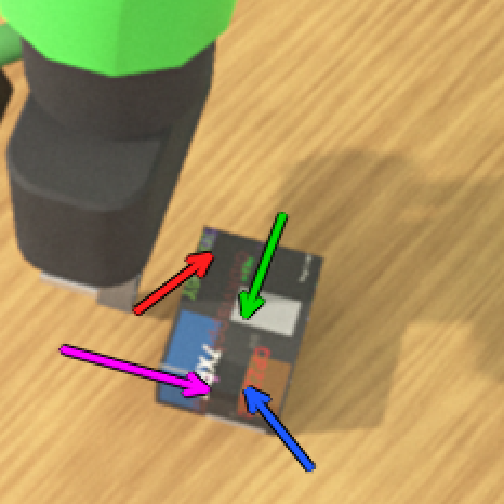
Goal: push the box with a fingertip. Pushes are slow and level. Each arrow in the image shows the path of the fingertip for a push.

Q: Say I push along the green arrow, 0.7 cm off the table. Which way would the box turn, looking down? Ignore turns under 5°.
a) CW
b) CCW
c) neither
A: c
